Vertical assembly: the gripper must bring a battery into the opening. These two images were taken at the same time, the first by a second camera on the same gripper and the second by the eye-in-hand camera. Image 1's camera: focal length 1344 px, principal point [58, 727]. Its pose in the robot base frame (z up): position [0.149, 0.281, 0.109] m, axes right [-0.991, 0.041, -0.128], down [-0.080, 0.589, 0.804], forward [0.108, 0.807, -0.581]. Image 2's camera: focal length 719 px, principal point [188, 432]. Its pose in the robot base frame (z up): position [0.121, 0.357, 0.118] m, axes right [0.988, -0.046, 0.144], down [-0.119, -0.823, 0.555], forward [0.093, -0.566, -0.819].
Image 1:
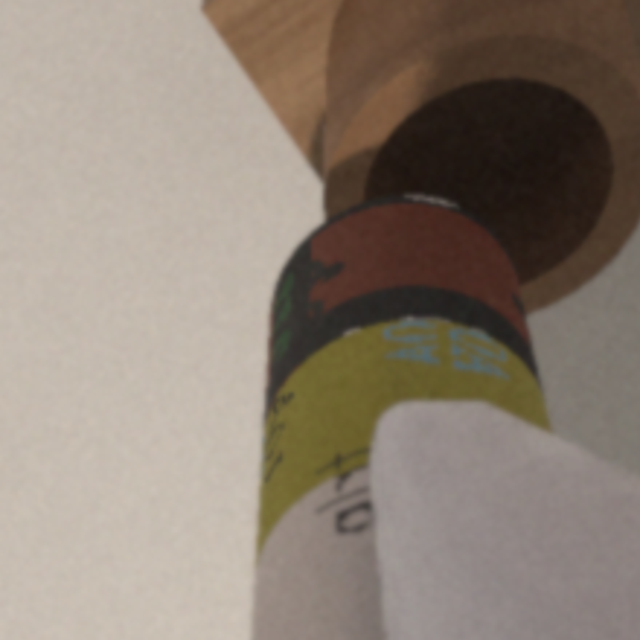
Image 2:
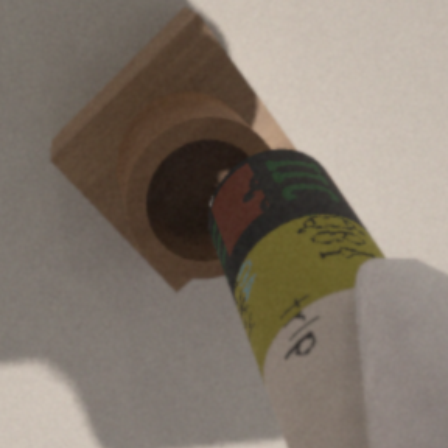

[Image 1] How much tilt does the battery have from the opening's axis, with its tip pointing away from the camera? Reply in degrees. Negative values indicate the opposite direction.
+10
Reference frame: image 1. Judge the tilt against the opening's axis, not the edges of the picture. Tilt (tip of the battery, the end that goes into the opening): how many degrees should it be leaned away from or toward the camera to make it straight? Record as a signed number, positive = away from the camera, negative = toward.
-10°
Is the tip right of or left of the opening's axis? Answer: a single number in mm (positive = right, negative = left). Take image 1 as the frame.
-5.8
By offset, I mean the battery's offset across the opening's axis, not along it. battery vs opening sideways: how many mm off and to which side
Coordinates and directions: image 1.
5.8 mm, left
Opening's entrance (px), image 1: [485, 194]
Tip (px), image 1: [391, 312]
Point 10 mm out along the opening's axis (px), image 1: [494, 293]
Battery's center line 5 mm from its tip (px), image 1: [394, 354]
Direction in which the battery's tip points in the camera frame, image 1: [0.14, -0.69, 0.71]
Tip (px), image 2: [271, 211]
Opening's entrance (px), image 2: [206, 203]
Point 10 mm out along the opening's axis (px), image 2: [221, 229]
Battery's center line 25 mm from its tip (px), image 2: [340, 348]
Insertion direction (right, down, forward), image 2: [-0.14, -0.55, 0.82]
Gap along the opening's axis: 10.1 mm
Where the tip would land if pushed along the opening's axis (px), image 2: [251, 186]
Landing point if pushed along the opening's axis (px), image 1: [389, 213]
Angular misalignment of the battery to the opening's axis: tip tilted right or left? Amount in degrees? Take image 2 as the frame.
Left, 1 degree
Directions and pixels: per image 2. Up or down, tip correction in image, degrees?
Down 10°
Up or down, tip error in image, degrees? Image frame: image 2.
Up 10°
